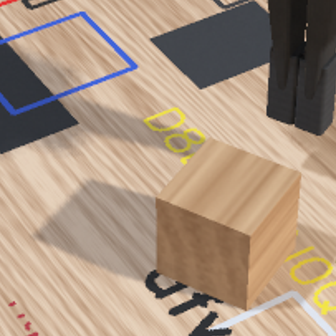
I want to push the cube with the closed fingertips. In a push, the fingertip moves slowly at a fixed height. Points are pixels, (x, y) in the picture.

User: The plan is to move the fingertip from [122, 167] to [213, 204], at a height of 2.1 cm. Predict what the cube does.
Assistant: It slides along with almost no turn.
